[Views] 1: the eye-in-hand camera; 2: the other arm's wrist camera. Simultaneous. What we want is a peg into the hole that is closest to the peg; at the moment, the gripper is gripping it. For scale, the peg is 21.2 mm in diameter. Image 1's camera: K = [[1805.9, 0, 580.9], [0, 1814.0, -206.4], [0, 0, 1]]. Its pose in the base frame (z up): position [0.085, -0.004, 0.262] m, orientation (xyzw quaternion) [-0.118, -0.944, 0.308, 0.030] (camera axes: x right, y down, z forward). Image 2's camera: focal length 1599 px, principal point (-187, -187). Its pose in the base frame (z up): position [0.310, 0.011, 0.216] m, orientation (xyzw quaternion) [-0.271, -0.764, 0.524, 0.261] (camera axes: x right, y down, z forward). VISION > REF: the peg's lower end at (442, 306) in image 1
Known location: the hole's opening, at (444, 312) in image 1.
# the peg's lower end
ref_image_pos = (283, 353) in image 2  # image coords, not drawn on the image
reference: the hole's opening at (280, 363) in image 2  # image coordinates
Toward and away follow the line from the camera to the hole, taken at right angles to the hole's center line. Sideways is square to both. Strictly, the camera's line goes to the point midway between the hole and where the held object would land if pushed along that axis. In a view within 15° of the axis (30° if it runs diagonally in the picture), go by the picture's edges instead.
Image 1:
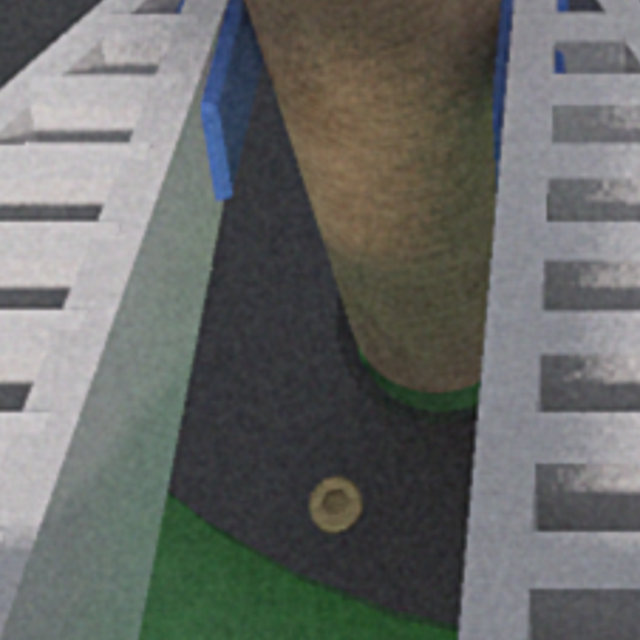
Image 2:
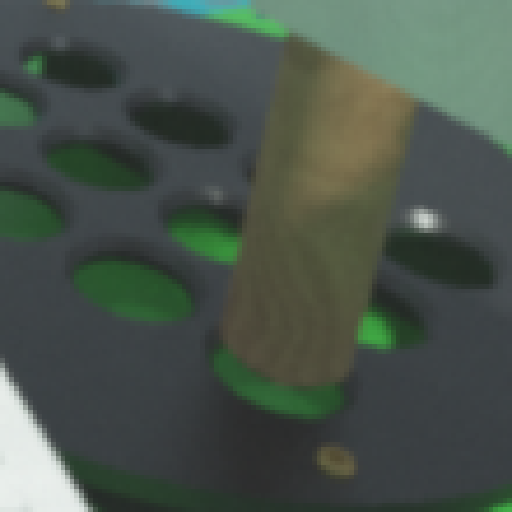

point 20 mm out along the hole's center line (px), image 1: (430, 246)
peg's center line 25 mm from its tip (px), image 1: (424, 218)
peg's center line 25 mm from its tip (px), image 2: (314, 222)
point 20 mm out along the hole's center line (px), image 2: (306, 260)
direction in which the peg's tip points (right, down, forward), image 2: [-0.11, 0.95, 0.31]
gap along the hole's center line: 2.0 mm
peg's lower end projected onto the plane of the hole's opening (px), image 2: (280, 364)
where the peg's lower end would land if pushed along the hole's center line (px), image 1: (443, 312)
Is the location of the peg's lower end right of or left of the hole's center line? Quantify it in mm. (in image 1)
0.1 mm left
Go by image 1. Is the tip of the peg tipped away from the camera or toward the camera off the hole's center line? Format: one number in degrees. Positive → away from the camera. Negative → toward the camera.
0
